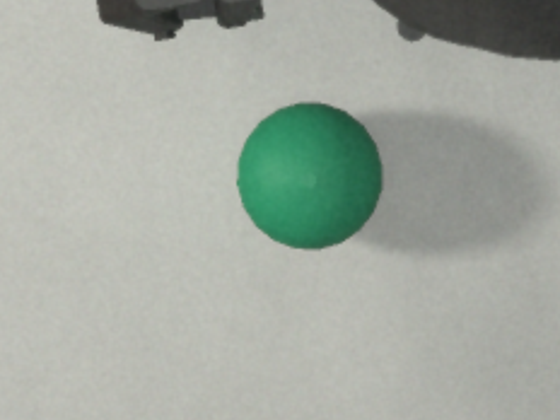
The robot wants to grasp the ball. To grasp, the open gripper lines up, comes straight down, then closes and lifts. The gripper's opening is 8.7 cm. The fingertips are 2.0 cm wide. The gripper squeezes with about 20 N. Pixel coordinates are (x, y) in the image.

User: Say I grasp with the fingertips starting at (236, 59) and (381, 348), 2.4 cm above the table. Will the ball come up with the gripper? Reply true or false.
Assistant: true
